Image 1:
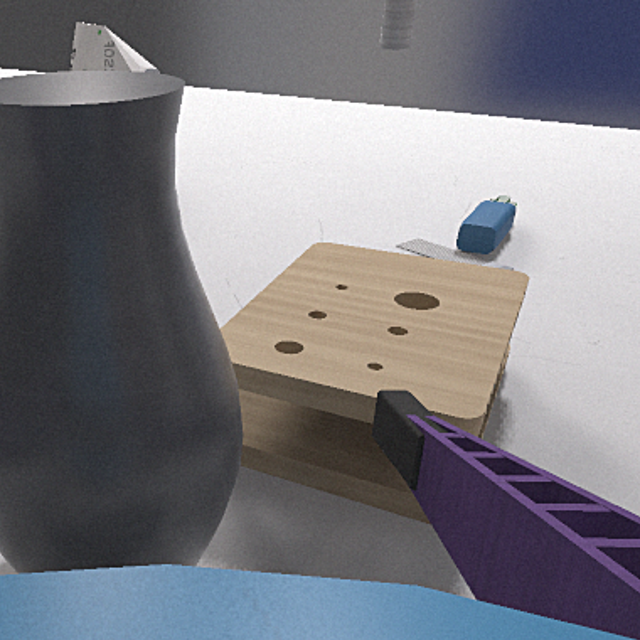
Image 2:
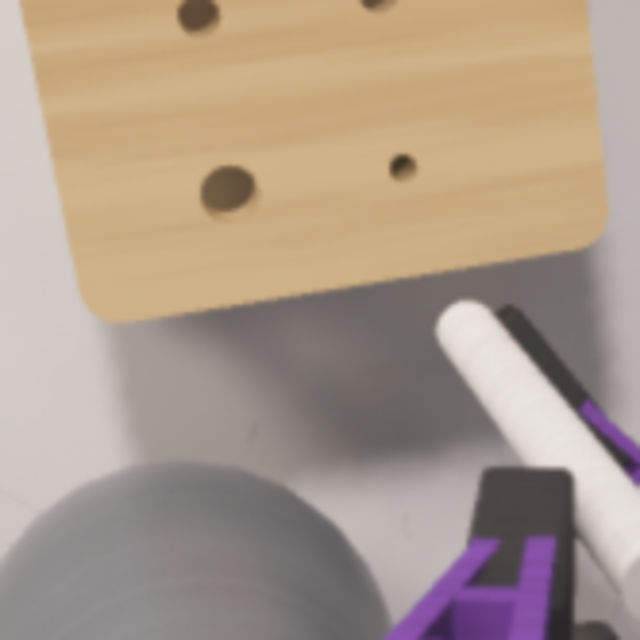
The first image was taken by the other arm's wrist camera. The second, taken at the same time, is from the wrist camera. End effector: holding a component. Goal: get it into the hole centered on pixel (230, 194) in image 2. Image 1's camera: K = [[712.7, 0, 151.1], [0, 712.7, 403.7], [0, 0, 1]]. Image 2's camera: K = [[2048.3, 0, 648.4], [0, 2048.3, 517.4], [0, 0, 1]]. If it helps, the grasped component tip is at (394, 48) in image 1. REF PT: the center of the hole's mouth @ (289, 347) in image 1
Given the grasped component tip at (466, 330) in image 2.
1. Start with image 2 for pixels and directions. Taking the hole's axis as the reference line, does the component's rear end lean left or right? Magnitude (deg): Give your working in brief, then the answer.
Tip at (466, 330)
50 mm back along its center line: (608, 515)
If it were straight, that would be at (601, 511)
The difference has a component of 7.1 px right
At about 13.67 px/mm, that's 7.1 / 13.67 = 0.5 mm
Its rear end leans asin(0.5 / 50) = 1° that way, so its tip points left
Answer: Right, 1°

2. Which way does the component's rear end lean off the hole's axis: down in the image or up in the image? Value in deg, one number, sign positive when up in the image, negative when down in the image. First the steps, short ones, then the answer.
Tip at (466, 330)
50 mm back along its center line: (608, 515)
If it were straight, that would be at (601, 511)
The difference has a component of 4.7 px down in the image
At about 13.17 px/mm, that's 4.7 / 13.17 = 0.4 mm
Its rear end leans asin(0.4 / 50) = 0° that way
Answer: 0
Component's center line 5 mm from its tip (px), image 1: (398, 17)
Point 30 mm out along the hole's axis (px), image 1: (299, 228)
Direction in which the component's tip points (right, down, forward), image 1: [0.02, 0.84, 0.54]
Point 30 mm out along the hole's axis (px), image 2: (254, 249)
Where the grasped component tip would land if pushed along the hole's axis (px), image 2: (362, 190)
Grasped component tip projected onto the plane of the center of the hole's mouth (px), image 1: (350, 364)
